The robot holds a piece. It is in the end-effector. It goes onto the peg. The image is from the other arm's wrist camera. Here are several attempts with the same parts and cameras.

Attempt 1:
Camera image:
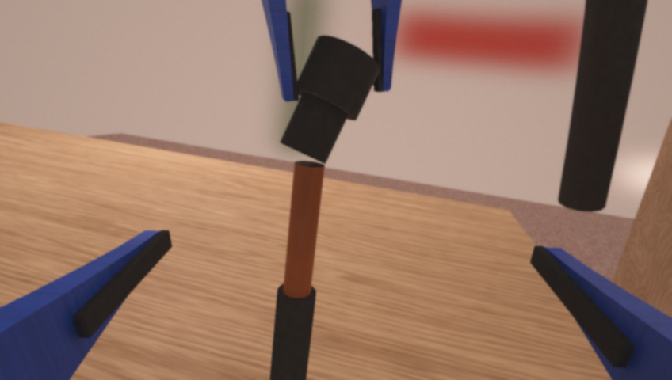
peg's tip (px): (309, 164)

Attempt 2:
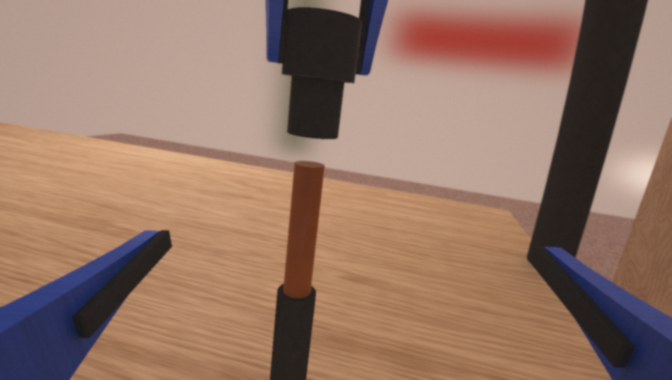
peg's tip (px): (309, 164)

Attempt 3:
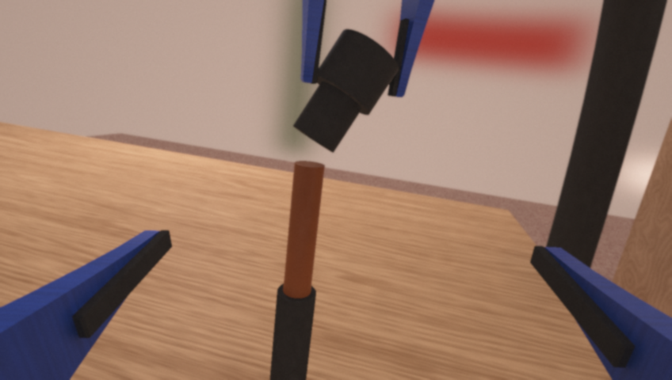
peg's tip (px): (309, 164)

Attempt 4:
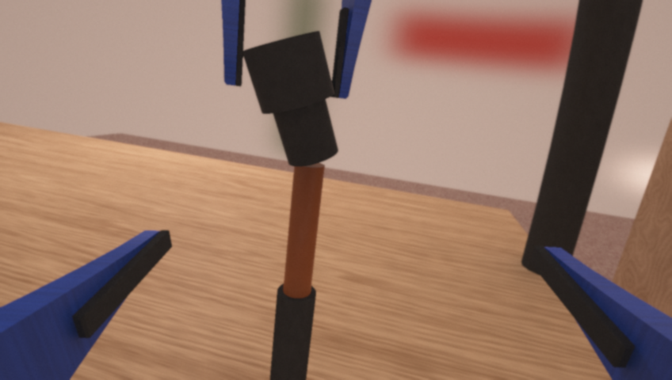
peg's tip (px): (309, 164)

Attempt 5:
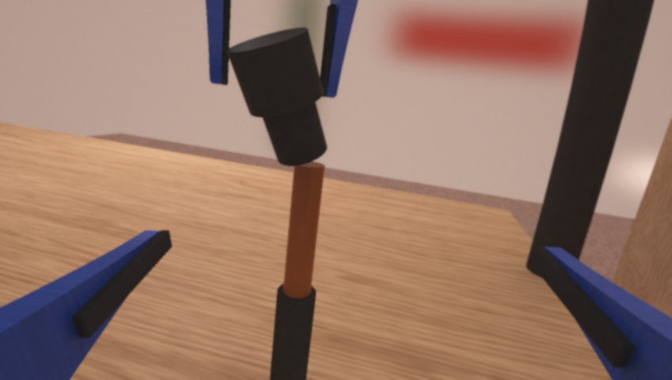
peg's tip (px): (309, 164)

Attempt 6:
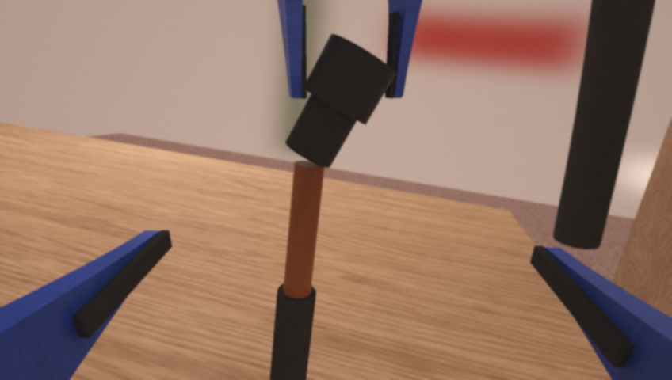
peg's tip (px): (309, 164)

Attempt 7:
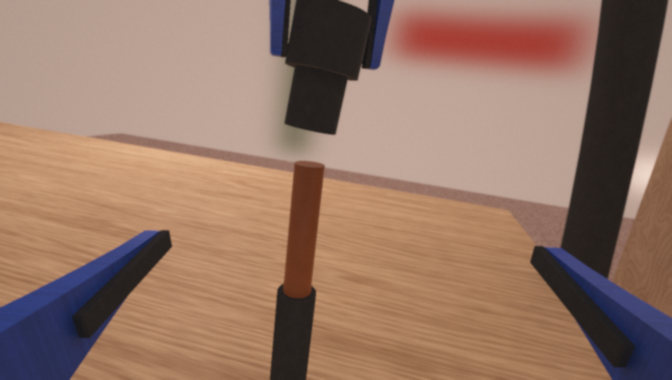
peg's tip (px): (309, 164)
